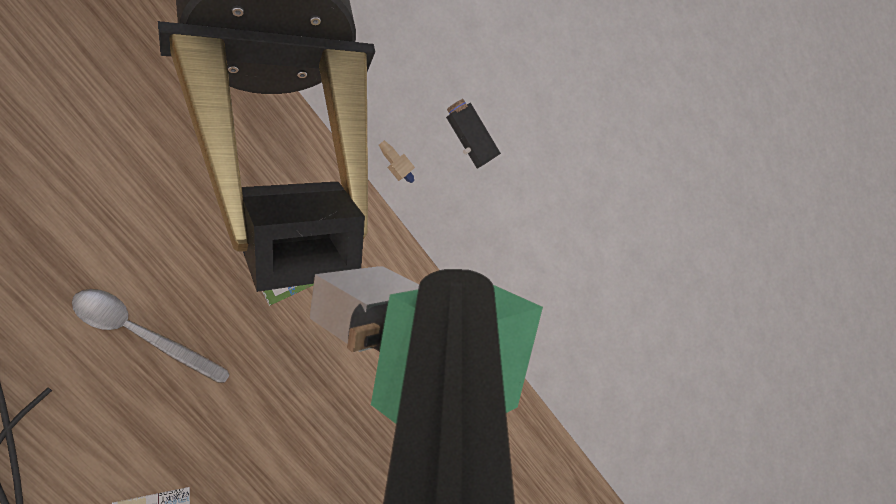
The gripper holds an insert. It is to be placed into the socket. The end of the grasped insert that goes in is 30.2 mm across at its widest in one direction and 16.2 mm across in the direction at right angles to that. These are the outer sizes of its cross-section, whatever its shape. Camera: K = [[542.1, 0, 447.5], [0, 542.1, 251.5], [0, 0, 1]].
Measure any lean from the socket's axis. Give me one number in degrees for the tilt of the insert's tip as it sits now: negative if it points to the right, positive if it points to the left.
+20.4°

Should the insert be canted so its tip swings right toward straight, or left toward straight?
Right

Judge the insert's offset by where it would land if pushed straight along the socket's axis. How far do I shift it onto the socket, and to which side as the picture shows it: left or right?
4.6 mm to the left

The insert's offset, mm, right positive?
4.6 mm

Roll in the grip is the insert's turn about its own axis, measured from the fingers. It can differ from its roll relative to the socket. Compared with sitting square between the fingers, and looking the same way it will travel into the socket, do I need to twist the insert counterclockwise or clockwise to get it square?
counterclockwise

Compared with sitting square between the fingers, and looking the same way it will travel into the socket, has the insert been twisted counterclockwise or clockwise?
clockwise

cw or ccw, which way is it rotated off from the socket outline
cw

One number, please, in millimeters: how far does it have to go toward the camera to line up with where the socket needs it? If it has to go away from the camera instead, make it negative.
-0.7 mm

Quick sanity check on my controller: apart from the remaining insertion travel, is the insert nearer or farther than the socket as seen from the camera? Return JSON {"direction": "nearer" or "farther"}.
{"direction": "nearer"}

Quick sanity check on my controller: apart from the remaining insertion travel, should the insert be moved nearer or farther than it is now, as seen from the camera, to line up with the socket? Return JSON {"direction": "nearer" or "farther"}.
{"direction": "farther"}
